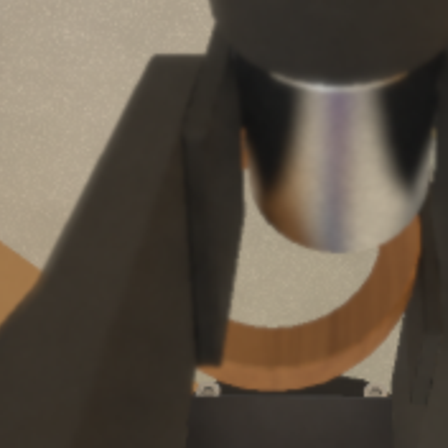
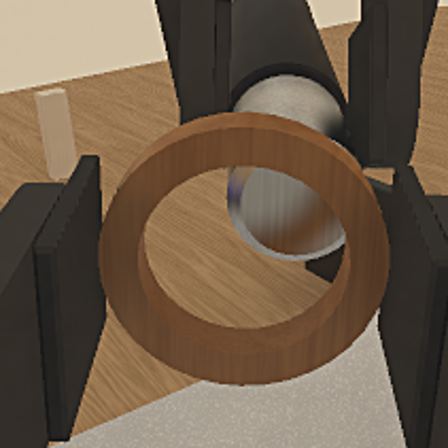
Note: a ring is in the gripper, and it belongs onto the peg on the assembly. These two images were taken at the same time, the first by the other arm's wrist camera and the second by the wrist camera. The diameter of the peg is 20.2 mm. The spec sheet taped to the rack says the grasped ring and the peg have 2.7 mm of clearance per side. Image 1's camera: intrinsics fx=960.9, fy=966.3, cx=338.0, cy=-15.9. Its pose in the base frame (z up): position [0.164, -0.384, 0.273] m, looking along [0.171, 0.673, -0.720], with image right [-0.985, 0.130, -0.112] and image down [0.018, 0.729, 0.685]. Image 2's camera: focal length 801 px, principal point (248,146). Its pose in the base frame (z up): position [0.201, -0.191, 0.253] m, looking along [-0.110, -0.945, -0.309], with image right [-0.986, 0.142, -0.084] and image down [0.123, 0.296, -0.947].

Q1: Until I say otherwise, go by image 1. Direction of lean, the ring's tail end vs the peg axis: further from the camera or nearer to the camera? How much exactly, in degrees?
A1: nearer, 1 degree
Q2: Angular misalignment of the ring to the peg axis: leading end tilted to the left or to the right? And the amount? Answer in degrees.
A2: right, 2 degrees
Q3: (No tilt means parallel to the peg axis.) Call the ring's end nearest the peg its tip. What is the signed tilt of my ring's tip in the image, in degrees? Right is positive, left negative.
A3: 2°
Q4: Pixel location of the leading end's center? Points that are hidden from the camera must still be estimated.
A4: (276,225)
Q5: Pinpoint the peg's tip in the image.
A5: (338,180)
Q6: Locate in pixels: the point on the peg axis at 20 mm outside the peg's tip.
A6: (338,263)
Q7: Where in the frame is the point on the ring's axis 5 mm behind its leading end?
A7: (277,246)
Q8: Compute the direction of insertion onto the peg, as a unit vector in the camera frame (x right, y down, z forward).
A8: [0.00, -0.68, -0.73]
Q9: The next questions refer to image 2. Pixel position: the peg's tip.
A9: (298,204)
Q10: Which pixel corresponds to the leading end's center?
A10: (244,242)
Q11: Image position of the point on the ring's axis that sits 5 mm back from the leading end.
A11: (243,261)
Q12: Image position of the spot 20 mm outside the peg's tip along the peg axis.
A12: (309,278)
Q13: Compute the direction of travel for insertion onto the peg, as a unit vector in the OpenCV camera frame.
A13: [-0.01, -0.36, 0.93]
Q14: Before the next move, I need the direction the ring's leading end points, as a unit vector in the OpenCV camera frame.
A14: [0.02, -0.35, 0.94]
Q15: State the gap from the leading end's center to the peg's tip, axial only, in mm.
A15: 11 mm
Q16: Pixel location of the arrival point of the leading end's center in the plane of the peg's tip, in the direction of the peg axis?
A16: (244,205)
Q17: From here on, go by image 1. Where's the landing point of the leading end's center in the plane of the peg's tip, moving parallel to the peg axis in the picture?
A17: (272,177)
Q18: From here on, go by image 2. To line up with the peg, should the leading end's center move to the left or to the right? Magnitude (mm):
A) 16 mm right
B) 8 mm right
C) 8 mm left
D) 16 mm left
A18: B
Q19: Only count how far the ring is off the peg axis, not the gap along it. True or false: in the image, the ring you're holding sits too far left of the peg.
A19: True
